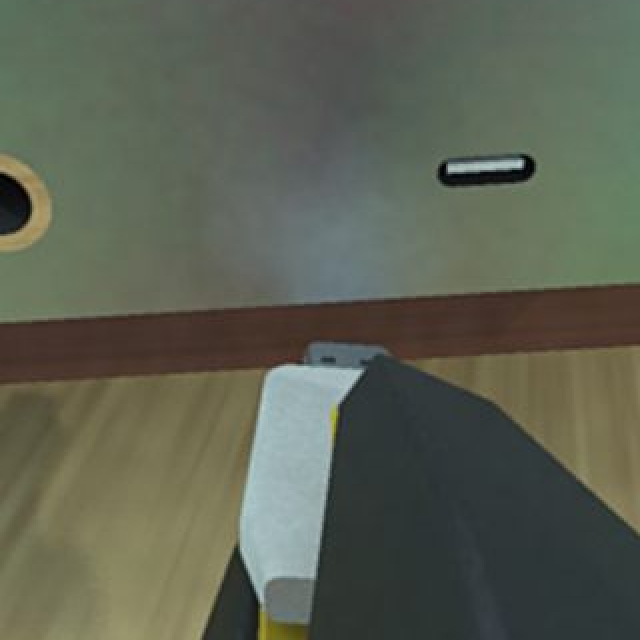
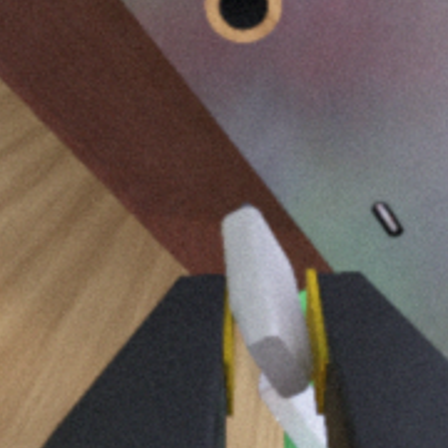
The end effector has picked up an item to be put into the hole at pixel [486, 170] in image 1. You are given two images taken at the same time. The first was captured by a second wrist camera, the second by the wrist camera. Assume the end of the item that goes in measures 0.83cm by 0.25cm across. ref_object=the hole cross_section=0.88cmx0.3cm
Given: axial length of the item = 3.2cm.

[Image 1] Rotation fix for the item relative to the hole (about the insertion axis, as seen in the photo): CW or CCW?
CCW
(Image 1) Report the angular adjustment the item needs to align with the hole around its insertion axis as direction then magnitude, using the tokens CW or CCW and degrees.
CCW 7
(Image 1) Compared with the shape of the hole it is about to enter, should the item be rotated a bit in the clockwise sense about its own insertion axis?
No
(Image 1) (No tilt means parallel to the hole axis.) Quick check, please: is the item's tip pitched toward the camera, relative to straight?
No
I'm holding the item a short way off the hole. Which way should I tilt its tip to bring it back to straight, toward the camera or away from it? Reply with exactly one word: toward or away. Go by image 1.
toward
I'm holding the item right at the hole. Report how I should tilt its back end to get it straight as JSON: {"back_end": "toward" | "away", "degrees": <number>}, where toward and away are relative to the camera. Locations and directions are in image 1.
{"back_end": "away", "degrees": 8}
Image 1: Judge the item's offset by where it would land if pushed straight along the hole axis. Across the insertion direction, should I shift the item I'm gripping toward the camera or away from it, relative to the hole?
I should shift it toward the camera.
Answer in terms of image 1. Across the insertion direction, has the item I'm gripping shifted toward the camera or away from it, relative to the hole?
It has shifted away from the camera.
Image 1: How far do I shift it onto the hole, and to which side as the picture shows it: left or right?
15.4 mm to the right
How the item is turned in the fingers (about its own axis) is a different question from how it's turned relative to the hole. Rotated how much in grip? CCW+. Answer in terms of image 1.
+26°
